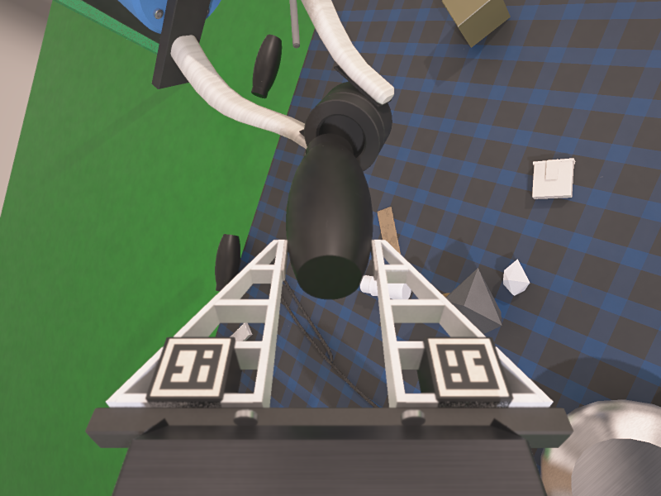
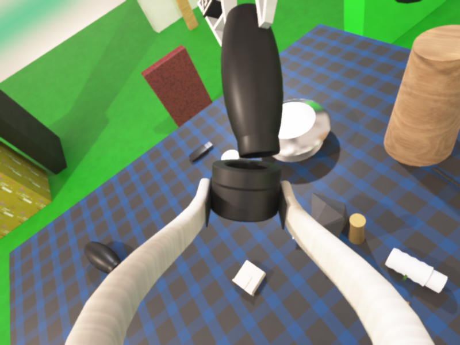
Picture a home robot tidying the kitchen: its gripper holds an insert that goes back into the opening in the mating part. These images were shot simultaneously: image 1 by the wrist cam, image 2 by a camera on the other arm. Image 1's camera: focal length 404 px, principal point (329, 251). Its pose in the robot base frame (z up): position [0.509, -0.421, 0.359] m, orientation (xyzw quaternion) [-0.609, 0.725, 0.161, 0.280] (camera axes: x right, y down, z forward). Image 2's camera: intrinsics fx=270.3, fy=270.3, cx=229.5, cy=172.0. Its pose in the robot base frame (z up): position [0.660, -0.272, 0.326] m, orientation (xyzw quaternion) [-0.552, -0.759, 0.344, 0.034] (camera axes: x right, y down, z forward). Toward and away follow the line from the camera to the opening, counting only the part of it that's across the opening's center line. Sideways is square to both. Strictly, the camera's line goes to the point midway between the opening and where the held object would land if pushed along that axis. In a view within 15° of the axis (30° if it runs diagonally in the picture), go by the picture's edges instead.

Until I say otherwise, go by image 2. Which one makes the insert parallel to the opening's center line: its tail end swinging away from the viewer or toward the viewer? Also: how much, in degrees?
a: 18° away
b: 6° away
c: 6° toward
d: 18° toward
d

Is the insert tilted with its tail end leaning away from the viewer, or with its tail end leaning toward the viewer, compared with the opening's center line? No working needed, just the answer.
Away

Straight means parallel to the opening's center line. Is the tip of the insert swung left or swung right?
It's swung right.

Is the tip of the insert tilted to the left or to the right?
The tip is tilted to the right.

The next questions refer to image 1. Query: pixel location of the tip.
(329, 154)

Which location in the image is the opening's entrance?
(340, 140)

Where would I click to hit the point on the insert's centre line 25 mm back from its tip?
(329, 186)

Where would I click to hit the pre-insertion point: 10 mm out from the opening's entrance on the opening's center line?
(333, 150)

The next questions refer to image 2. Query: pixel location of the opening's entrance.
(246, 164)

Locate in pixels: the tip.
(259, 155)

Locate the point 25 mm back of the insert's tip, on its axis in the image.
(254, 107)

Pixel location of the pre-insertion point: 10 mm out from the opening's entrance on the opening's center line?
(248, 145)

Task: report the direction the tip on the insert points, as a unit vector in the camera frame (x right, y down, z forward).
[0.09, 0.99, -0.10]

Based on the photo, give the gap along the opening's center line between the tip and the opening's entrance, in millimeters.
5.5 mm

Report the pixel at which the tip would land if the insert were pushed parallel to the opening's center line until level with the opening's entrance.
(258, 165)

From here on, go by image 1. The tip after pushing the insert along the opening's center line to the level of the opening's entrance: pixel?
(333, 149)

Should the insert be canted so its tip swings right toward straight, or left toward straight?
Right

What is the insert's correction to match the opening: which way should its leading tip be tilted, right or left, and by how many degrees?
Right, 17 degrees
